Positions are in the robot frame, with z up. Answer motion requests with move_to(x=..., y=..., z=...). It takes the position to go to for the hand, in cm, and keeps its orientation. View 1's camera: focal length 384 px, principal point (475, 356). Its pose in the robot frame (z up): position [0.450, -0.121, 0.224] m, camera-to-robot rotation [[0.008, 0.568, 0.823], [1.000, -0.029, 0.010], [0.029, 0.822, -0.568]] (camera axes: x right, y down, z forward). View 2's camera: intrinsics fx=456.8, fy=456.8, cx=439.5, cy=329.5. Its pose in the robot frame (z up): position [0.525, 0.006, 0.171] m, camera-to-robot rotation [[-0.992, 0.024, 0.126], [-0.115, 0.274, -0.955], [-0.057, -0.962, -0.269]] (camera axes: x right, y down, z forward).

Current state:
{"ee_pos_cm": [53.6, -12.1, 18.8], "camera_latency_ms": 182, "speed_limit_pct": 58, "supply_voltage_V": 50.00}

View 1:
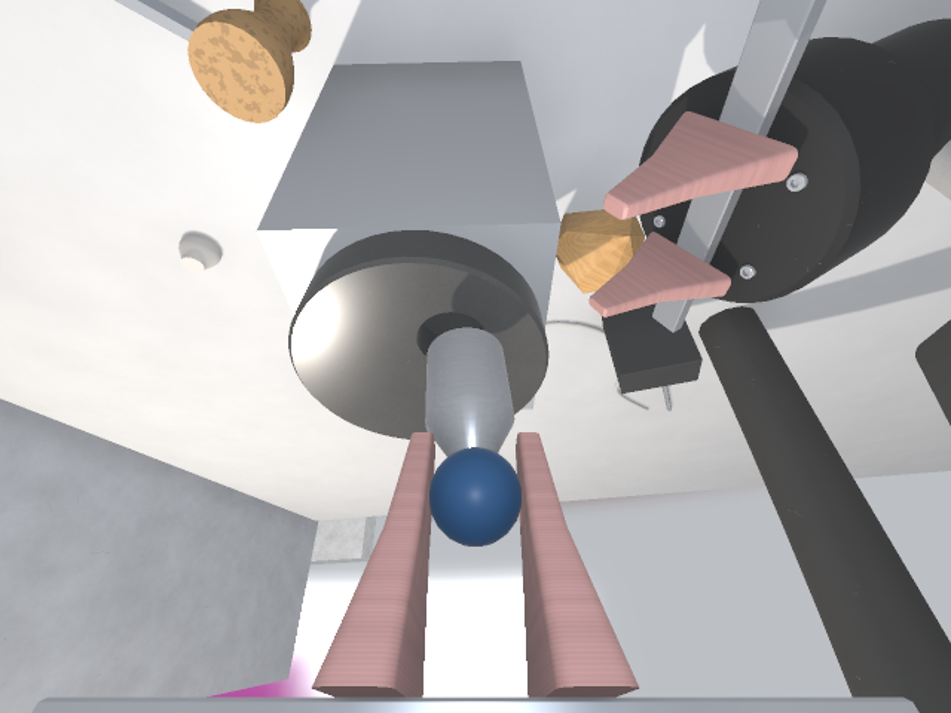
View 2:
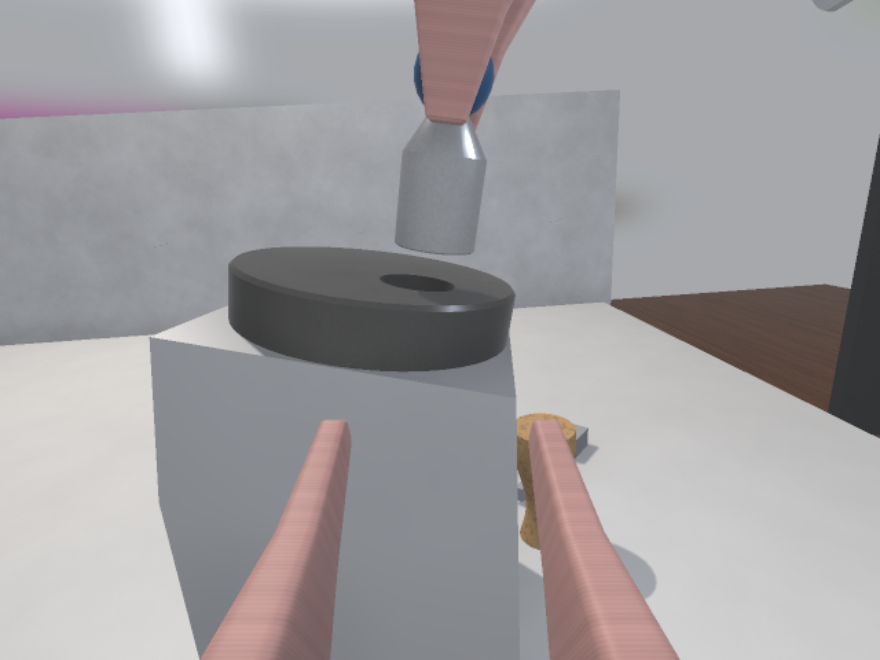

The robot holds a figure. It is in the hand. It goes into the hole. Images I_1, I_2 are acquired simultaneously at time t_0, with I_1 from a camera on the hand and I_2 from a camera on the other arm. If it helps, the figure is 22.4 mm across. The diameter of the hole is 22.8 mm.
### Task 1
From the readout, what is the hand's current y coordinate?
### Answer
-12.1

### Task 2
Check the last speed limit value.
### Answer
58%

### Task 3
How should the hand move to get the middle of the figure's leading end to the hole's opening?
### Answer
move_to(x=54.2, y=-12.5, z=17.8)
